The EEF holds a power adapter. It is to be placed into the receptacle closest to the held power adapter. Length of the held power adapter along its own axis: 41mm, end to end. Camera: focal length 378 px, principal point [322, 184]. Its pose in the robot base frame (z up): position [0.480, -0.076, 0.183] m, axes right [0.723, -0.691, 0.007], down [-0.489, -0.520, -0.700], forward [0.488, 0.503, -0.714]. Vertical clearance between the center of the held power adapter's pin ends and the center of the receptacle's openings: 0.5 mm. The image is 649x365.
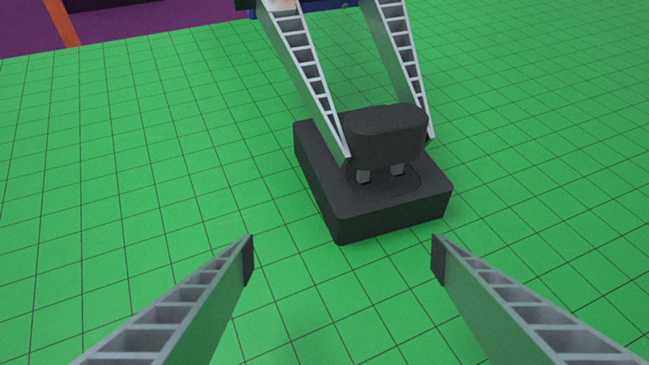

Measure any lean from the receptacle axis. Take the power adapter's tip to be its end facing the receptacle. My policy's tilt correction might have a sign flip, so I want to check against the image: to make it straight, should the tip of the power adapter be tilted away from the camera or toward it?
The tip should be tilted away from the camera.
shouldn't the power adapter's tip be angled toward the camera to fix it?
no
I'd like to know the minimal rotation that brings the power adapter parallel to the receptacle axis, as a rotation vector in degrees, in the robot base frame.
[4, -3, 0]
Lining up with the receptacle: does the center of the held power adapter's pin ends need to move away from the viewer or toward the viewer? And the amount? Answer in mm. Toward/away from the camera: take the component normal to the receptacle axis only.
0.8 mm away
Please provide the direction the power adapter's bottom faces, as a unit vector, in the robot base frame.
[-0.05, -0.07, -1.00]
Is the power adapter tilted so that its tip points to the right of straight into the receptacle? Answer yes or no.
yes
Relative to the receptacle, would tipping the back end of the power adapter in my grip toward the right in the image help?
Yes
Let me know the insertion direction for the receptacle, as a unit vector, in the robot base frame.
[0.00, 0.00, -1.00]
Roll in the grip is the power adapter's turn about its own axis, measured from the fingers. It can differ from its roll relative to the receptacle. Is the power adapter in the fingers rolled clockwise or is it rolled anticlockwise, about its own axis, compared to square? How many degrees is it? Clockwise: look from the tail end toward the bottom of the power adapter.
0°
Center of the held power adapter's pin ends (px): [379, 176]
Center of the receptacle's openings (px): [382, 177]
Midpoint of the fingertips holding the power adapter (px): [387, 153]
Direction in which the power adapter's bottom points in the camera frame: [0.00, 0.76, 0.65]
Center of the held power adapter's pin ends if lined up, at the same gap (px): [382, 176]
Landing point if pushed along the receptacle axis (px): [379, 177]
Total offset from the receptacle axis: 2.0 mm
